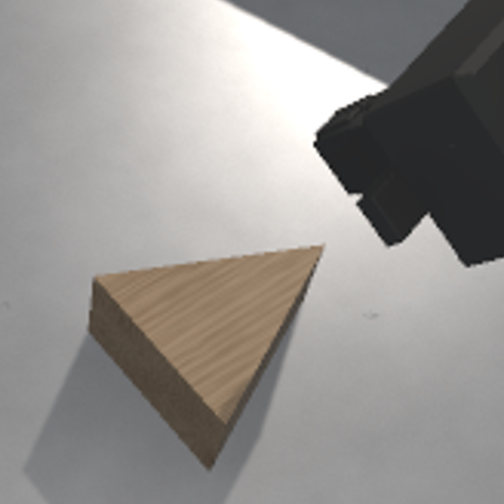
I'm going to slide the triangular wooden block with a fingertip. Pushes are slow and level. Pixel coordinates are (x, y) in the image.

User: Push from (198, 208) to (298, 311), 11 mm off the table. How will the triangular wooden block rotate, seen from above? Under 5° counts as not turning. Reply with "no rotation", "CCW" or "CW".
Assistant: CW
